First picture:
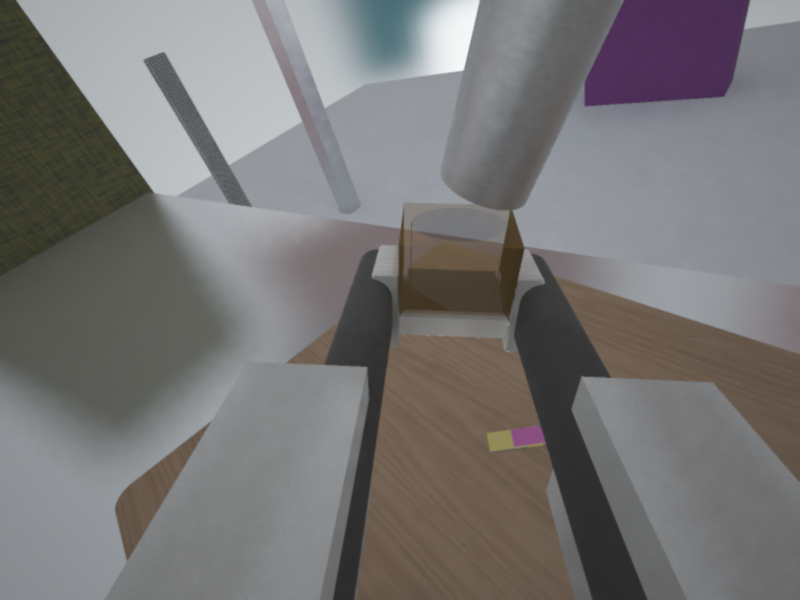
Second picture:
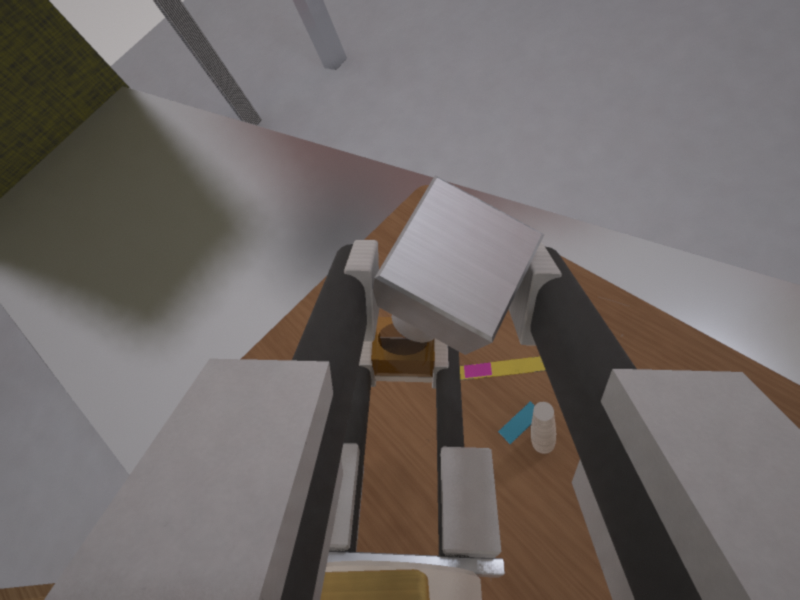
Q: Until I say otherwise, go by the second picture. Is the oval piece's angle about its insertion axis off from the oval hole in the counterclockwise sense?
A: No.

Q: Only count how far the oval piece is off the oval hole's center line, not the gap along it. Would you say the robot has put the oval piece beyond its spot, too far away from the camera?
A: Yes

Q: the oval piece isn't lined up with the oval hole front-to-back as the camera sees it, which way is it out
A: back, away from the camera

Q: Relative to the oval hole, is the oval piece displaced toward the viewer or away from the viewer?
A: Away from the viewer

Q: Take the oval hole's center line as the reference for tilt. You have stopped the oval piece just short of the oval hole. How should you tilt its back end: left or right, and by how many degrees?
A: Left, 7.0°

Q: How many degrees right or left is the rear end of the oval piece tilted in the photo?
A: 7.0° right.

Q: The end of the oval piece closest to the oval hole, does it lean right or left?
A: It leans left.

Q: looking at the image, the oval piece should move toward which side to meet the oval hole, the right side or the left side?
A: the left side

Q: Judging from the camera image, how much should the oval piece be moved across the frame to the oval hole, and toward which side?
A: 6 mm toward the left

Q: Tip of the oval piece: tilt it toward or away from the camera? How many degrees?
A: Toward, 16.6°

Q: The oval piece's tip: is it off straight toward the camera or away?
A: Away, by 16.6°.

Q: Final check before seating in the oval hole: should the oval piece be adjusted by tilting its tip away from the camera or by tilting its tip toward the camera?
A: It should be adjusted by tilting its tip 16.6° toward the camera.

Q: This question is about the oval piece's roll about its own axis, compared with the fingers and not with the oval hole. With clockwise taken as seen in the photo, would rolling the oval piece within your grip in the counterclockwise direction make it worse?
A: No

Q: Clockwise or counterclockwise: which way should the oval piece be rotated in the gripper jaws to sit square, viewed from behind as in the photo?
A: Counterclockwise
